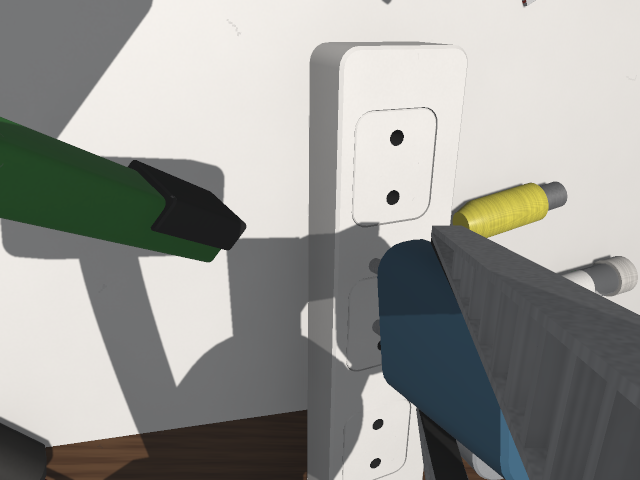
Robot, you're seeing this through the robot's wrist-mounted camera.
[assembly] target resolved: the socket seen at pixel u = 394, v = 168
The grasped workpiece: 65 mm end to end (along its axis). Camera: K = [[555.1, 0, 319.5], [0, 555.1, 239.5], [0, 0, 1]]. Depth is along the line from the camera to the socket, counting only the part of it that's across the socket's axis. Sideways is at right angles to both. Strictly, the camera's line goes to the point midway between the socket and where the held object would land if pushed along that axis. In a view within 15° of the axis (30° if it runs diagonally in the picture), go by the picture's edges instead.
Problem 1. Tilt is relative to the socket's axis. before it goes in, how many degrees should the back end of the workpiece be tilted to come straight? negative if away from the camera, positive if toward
-5.8°
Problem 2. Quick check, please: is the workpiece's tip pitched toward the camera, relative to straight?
No
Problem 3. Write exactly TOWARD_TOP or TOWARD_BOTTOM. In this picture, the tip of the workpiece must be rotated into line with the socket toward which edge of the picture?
TOWARD_TOP
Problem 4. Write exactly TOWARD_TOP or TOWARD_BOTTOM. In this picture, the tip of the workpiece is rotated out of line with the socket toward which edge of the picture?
TOWARD_BOTTOM
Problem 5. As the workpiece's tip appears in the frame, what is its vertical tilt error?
Tip tilted down
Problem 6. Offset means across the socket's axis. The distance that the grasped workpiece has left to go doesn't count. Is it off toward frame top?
No
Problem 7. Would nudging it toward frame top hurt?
No
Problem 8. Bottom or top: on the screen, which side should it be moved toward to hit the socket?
top
